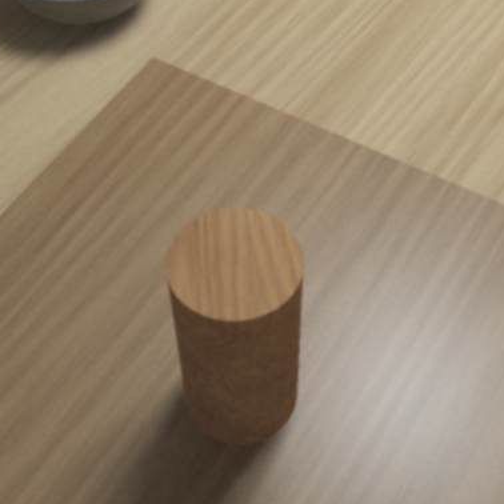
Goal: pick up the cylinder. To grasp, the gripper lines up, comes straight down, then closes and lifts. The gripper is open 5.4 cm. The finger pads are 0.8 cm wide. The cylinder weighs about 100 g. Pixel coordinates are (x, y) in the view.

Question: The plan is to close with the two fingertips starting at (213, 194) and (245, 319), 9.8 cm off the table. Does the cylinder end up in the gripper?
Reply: No.
